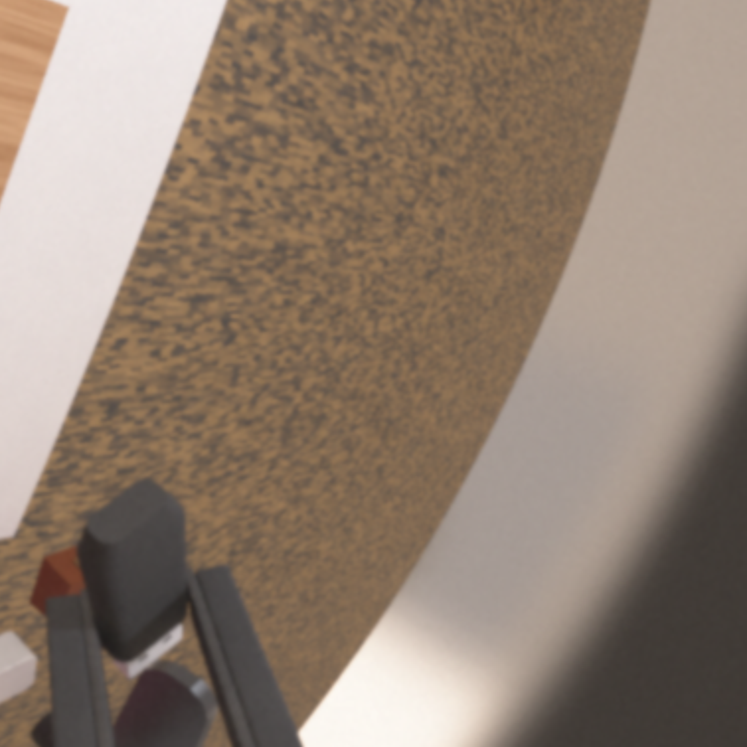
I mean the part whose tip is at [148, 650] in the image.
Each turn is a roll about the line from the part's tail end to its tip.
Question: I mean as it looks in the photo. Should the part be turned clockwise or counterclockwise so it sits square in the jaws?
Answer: Clockwise
